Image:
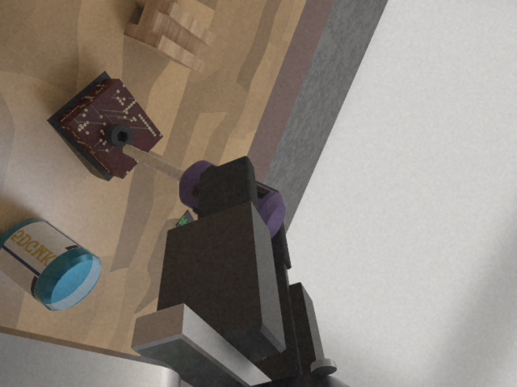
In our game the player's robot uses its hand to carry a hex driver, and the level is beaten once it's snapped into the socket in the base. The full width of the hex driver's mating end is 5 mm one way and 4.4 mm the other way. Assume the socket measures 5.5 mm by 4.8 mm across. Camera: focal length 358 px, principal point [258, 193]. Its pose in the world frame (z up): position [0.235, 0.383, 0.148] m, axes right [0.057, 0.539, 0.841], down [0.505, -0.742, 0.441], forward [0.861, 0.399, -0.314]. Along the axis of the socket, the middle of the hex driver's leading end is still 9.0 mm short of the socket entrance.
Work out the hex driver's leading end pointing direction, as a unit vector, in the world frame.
[0.12, 0.01, -0.99]
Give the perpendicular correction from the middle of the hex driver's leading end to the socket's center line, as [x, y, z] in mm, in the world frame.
[-1.3, 5.4, -0.6]
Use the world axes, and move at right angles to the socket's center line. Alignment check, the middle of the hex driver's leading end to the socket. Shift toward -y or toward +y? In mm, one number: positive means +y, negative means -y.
5
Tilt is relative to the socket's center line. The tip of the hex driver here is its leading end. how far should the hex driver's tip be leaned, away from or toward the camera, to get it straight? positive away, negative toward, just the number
+14°
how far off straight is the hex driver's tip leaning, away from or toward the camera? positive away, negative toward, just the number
-14°
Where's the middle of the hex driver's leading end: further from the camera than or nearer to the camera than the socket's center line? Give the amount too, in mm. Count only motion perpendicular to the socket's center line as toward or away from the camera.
2 mm nearer
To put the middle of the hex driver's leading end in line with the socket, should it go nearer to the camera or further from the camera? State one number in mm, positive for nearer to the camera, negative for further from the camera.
-2
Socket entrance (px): [122, 136]
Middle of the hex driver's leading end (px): [126, 148]
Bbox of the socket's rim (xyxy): [117, 131, 127, 142]
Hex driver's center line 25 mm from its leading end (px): [165, 168]
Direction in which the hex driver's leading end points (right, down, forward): [-0.82, -0.38, 0.42]
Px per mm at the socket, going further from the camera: 2.0
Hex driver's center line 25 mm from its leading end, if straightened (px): [157, 156]
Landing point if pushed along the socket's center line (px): [116, 146]
